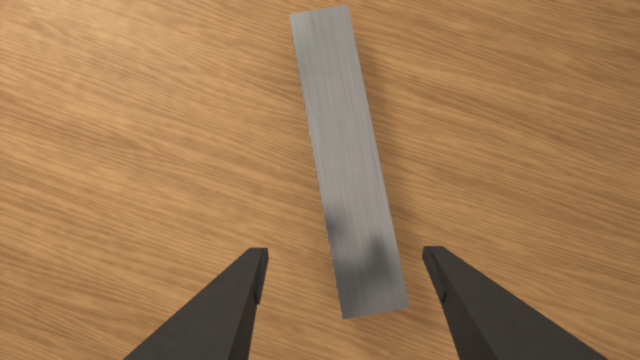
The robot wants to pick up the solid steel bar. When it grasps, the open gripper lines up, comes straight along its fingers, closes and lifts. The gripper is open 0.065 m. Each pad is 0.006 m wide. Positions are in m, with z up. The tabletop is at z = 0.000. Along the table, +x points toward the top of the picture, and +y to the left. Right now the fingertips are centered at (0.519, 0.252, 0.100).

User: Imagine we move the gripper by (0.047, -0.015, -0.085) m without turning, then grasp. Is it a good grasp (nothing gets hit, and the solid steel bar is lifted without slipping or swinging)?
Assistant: No.

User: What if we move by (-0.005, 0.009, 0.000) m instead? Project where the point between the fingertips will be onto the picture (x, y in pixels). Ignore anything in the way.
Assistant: (323, 263)

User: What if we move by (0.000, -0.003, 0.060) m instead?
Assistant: (376, 272)

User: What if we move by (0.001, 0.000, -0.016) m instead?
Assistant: (342, 246)

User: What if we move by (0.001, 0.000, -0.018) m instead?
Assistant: (342, 246)

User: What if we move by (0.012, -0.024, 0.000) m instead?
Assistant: (400, 222)

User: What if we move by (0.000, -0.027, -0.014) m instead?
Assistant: (402, 249)

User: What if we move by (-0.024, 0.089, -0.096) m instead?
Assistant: (208, 276)

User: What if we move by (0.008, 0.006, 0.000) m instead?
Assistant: (330, 232)
